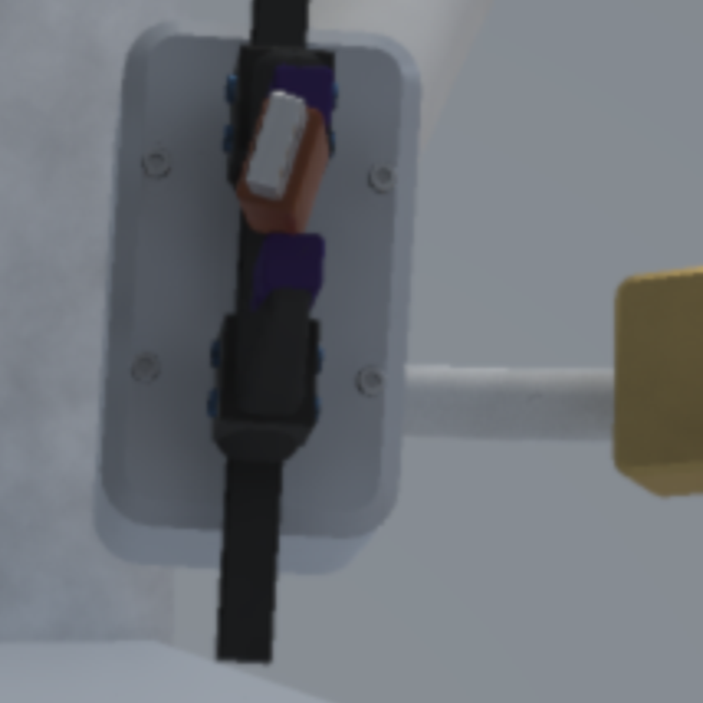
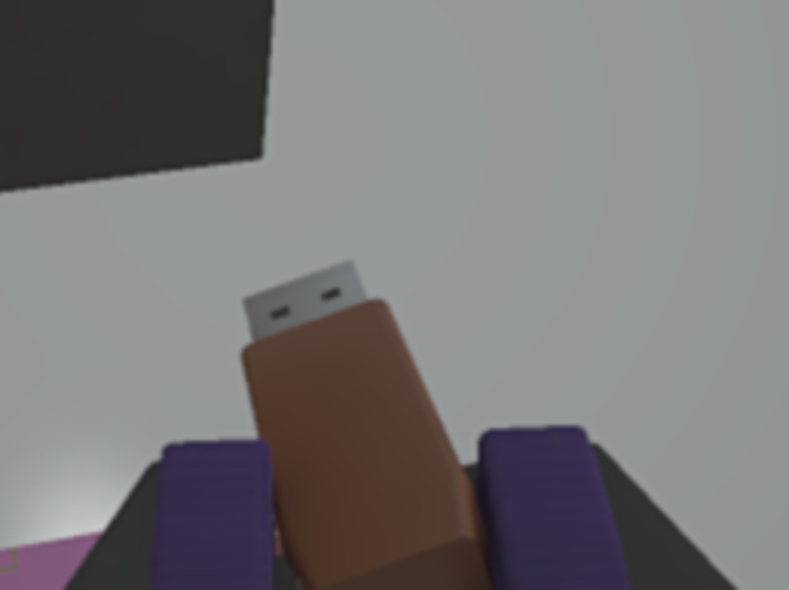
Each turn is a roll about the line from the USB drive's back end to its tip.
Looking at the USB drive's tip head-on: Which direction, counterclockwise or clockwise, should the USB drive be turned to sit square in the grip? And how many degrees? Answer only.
counterclockwise, 15.5 degrees
